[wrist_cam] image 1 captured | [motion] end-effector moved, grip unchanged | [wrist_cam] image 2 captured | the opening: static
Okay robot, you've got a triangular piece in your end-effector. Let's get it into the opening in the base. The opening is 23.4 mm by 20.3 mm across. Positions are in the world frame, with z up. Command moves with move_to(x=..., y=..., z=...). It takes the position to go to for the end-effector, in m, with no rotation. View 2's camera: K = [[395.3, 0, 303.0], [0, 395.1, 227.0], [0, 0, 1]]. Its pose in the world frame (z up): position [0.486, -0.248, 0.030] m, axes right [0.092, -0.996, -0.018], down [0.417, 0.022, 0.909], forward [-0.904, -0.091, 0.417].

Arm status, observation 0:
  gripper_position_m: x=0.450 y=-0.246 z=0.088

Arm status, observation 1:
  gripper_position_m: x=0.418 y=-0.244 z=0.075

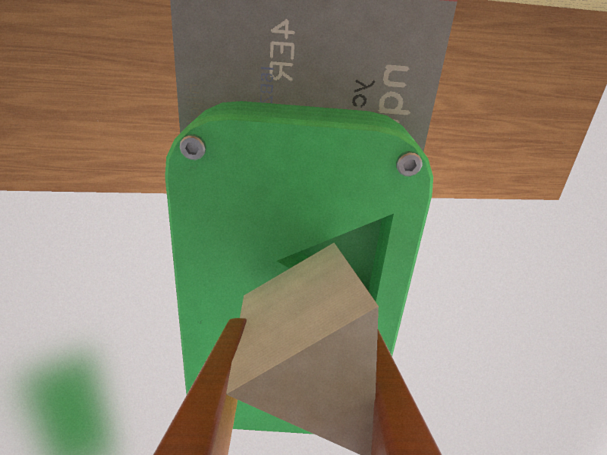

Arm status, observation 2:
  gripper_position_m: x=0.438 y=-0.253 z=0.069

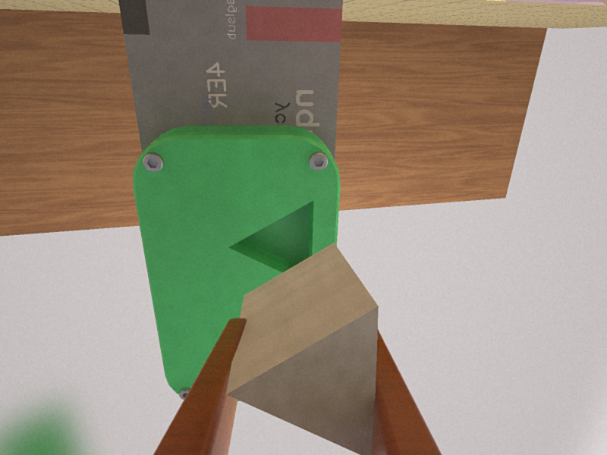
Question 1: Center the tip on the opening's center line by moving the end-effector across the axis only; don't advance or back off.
move_to(x=0.438, y=-0.251, z=0.072)
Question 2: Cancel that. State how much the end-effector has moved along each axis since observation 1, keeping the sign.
x=0.020 y=-0.009 z=-0.006
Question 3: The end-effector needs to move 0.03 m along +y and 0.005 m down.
move_to(x=0.438, y=-0.223, z=0.064)
